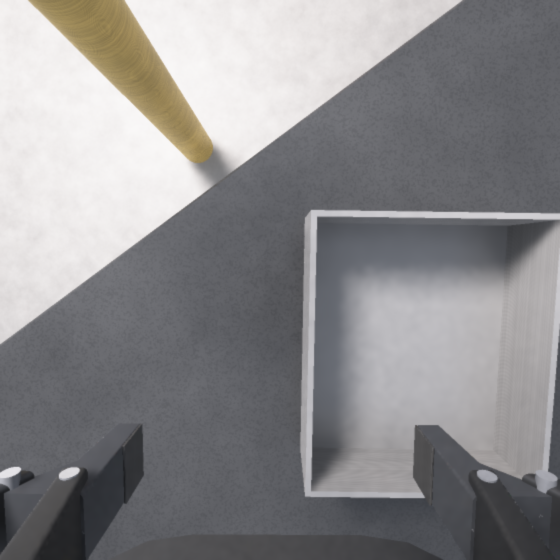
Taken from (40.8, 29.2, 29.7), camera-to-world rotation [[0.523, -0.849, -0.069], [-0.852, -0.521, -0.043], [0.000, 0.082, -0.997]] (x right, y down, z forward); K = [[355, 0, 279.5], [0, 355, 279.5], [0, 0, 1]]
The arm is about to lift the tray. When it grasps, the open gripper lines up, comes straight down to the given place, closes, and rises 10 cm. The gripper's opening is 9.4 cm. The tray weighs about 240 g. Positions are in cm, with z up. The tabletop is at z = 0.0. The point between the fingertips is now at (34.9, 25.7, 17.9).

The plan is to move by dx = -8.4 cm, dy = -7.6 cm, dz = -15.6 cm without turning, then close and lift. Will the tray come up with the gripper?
No.

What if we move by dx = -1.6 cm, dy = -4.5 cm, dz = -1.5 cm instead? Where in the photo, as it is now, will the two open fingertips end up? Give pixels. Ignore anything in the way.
(235, 517) and (471, 518)
